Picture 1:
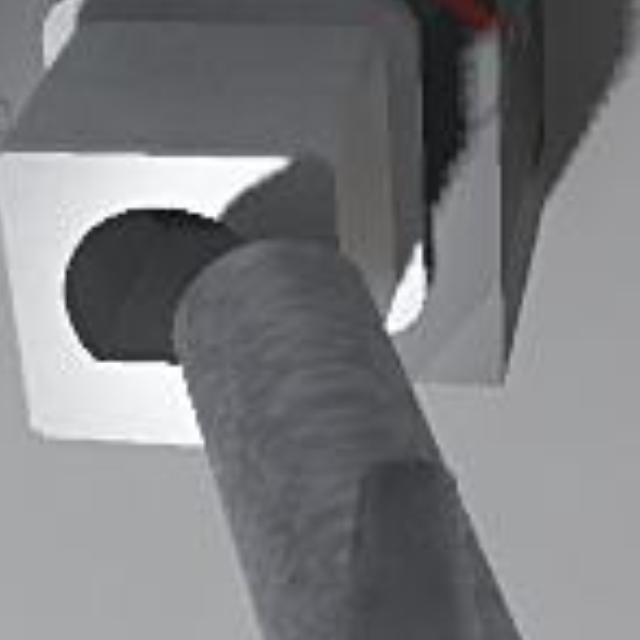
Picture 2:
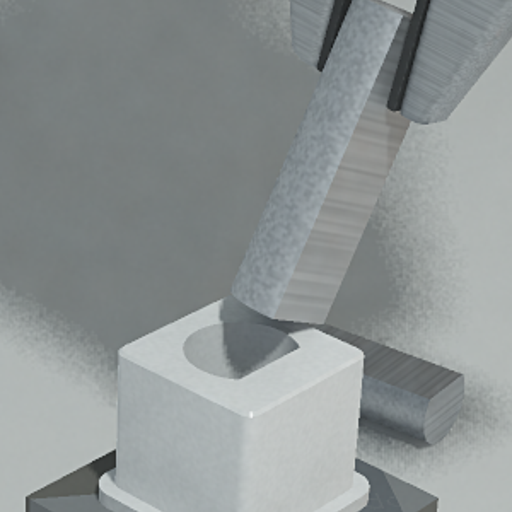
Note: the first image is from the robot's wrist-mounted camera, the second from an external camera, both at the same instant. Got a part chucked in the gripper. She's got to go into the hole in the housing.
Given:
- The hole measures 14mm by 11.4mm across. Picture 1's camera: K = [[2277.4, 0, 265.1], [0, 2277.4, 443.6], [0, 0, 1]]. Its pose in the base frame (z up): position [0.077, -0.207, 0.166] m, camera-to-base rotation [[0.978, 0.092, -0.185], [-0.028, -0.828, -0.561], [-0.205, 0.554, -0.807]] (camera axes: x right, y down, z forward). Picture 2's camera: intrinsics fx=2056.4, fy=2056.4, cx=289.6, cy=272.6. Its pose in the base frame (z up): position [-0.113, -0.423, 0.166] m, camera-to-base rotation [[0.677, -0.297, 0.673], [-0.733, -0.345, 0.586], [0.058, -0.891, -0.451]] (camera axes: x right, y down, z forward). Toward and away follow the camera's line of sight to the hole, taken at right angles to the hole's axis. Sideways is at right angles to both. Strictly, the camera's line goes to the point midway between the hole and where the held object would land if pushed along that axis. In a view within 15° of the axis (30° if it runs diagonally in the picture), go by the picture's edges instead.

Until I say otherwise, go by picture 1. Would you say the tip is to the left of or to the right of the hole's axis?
right
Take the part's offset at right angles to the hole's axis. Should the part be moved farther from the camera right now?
Yes
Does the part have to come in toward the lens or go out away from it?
out
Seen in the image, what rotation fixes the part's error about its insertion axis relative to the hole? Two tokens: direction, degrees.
anticlockwise 3.3
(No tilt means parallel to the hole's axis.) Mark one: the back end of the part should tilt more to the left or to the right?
left
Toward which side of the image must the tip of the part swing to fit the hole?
Right
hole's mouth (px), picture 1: x=171, y=305
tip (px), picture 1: x=273, y=323
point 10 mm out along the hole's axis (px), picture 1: x=131, y=391
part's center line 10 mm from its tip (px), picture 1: x=309, y=423
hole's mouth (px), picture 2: x=242, y=350
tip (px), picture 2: x=277, y=309
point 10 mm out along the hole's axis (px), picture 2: x=246, y=274
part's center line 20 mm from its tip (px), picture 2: x=342, y=156
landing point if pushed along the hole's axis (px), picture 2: x=276, y=328
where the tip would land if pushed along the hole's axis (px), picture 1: x=281, y=301
